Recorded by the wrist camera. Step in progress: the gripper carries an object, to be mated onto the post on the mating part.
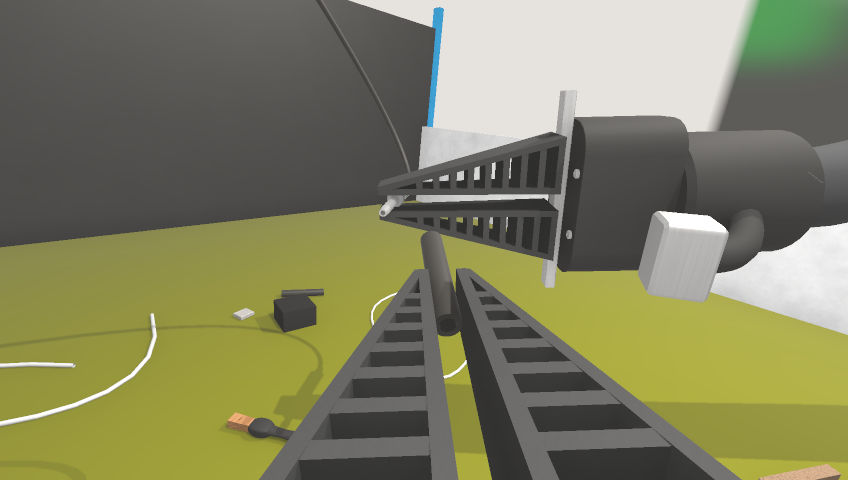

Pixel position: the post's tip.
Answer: [382, 212]

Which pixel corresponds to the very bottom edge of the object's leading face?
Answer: [430, 249]

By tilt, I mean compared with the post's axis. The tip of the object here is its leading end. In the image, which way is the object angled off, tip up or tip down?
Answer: Tip up

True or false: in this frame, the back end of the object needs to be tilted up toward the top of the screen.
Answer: True

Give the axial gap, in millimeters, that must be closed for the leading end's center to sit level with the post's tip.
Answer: 30 mm

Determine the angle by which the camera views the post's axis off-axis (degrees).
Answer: 24

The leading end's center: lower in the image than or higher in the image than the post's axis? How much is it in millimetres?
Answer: 1 mm lower

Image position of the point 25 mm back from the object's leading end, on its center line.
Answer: [437, 272]

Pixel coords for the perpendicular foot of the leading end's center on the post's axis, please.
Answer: [364, 233]

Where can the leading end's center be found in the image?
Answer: [431, 239]

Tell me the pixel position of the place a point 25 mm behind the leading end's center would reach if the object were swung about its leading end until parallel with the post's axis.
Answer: [421, 263]

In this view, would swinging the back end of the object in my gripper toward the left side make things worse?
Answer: No

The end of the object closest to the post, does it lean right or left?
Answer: It leans left.

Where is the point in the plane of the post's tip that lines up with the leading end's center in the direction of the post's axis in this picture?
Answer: [440, 218]
